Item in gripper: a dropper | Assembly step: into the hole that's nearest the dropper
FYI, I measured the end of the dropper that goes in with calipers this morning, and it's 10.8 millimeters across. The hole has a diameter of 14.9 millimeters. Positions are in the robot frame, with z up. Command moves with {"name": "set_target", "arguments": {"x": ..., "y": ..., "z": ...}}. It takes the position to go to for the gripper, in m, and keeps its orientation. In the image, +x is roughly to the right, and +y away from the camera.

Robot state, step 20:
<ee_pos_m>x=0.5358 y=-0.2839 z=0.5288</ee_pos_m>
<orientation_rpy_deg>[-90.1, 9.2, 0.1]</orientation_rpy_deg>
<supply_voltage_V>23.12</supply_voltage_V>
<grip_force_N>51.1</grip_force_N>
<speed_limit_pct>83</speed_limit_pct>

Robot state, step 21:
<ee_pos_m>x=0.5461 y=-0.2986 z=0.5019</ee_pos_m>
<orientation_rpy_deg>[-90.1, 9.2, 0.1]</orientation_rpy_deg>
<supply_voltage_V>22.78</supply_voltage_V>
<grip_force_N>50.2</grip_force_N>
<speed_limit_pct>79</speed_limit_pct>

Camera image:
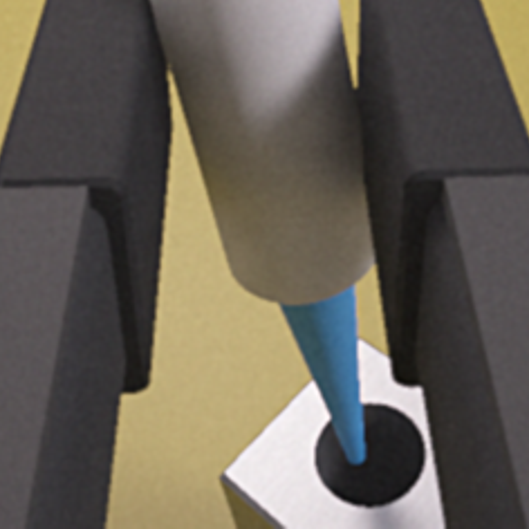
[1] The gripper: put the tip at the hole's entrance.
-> {"name": "set_target", "arguments": {"x": 0.5478, "y": -0.2976, "z": 0.5007}}
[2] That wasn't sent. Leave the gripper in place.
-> {"name": "set_target", "arguments": {"x": 0.5461, "y": -0.2986, "z": 0.5019}}
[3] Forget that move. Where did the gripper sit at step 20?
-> x=0.5358 y=-0.2839 z=0.5288
